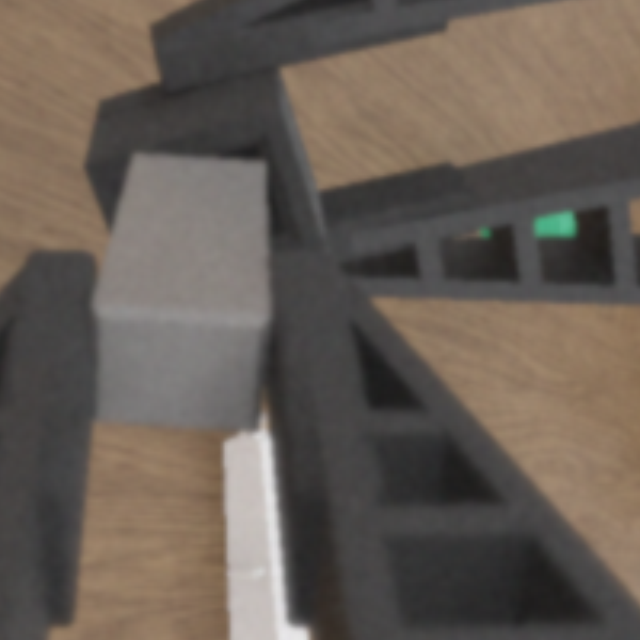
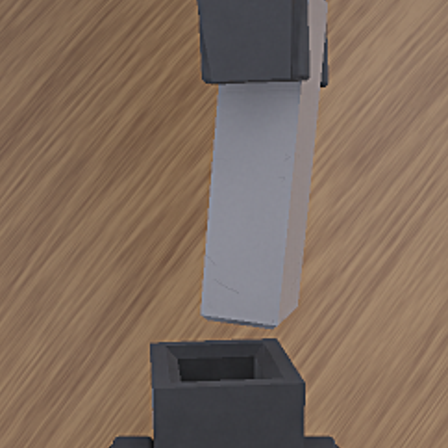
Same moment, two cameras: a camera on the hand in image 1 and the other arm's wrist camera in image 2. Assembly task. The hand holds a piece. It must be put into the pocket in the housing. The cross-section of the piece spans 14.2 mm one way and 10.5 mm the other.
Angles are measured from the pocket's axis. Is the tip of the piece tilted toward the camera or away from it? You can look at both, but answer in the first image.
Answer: away
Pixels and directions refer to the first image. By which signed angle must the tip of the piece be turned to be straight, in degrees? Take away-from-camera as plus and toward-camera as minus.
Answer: -5°
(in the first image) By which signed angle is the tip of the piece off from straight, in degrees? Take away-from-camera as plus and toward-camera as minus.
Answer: +5°
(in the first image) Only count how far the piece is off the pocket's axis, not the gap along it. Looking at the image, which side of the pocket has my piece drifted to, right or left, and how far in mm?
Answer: Left, 1.3 mm
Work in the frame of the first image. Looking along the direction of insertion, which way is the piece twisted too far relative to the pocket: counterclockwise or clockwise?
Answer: clockwise
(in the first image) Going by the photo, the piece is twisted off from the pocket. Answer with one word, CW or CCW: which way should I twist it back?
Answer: CCW
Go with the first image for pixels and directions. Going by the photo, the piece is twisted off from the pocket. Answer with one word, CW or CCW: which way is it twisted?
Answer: CW
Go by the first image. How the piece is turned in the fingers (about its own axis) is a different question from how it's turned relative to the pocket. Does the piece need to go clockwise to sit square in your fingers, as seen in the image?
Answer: No
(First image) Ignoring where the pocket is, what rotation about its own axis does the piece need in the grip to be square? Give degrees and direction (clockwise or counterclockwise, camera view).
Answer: 3° counterclockwise
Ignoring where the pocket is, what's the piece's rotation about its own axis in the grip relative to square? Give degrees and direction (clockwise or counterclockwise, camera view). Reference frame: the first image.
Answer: 3° clockwise
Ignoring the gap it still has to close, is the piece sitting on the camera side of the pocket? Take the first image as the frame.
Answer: Yes
